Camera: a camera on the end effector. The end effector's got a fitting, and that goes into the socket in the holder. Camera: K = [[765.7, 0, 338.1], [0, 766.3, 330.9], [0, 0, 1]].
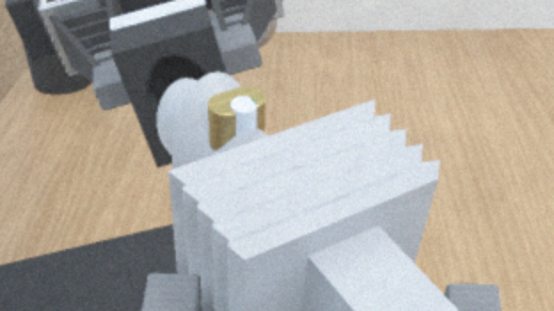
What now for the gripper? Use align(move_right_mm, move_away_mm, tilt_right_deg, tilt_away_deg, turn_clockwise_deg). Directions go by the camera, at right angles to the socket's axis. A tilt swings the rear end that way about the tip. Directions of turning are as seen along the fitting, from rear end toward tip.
align(0.6, 2.9, -21, -14, -12)
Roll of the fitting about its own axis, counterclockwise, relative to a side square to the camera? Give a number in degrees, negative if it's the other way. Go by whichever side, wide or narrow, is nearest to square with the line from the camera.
-30
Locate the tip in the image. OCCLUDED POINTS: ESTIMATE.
(183, 116)
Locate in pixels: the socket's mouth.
(183, 101)
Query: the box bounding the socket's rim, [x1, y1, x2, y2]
[149, 57, 216, 141]
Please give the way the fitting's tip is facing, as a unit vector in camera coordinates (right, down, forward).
[-0.57, -0.69, 0.45]
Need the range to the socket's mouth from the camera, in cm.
19.5 cm
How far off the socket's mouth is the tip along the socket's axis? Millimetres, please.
13.7 mm
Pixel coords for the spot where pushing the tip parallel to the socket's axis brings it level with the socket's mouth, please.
(178, 90)
